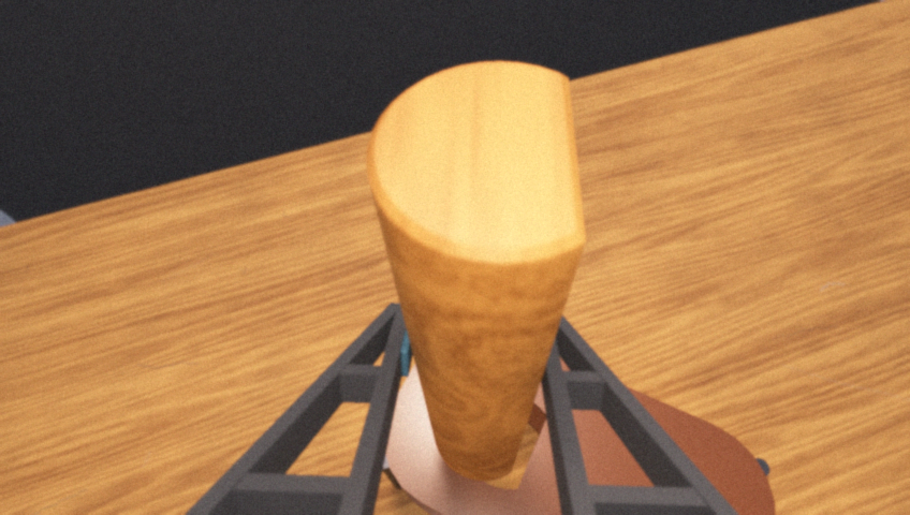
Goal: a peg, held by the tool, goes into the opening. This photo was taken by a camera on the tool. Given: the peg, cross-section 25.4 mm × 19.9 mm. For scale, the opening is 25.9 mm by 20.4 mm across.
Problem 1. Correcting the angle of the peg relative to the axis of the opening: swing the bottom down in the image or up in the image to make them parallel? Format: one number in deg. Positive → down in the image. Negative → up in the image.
0
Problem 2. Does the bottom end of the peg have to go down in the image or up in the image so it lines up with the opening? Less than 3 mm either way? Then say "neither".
neither
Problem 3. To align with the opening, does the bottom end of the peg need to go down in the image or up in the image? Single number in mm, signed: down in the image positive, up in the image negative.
0
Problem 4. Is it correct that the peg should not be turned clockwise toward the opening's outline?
No
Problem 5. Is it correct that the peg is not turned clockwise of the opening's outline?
Yes
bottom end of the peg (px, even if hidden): (482, 429)
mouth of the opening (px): (508, 439)
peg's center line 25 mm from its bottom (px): (484, 399)
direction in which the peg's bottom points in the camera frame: [0.01, 0.53, 0.85]
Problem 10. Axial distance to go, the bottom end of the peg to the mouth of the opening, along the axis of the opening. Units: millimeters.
Unclear from nearly end-on: about 2 to 19 mm. A side view would help.
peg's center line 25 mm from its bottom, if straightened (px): (484, 399)
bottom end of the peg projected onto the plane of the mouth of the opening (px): (482, 440)
